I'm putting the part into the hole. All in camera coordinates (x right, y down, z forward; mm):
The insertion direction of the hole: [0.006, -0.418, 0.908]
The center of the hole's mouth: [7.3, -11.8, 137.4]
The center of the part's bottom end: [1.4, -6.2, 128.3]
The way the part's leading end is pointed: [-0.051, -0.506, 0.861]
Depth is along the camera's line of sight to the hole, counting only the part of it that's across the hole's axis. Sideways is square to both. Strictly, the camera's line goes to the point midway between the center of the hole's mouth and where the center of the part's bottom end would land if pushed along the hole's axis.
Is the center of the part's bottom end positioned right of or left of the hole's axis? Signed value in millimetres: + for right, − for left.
-5.9

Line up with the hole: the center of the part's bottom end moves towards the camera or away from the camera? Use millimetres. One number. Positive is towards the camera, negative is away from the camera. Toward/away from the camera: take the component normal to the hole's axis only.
0.8

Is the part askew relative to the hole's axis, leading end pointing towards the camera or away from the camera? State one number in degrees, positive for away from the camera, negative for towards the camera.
-6.0

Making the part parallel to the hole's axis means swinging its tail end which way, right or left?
left
